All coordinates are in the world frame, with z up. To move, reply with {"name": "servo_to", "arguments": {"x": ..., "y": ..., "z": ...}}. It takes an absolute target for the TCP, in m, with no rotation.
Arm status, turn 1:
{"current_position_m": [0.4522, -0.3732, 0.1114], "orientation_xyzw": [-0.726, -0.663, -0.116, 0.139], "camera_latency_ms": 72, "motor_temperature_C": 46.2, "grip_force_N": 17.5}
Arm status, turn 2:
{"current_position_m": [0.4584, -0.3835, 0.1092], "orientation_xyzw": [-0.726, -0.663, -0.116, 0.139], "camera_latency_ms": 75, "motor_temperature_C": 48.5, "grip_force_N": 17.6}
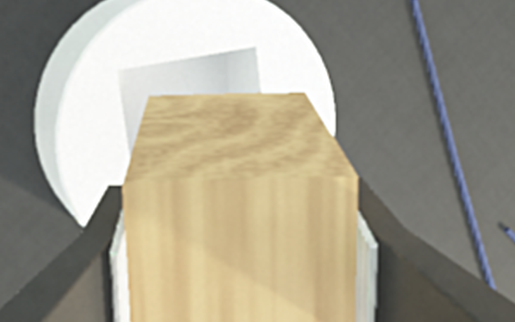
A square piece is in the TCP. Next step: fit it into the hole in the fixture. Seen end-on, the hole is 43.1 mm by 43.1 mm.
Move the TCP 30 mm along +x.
{"name": "servo_to", "arguments": {"x": 0.4884, "y": -0.3835, "z": 0.1092}}
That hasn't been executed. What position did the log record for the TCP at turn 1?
[0.4522, -0.3732, 0.1114]
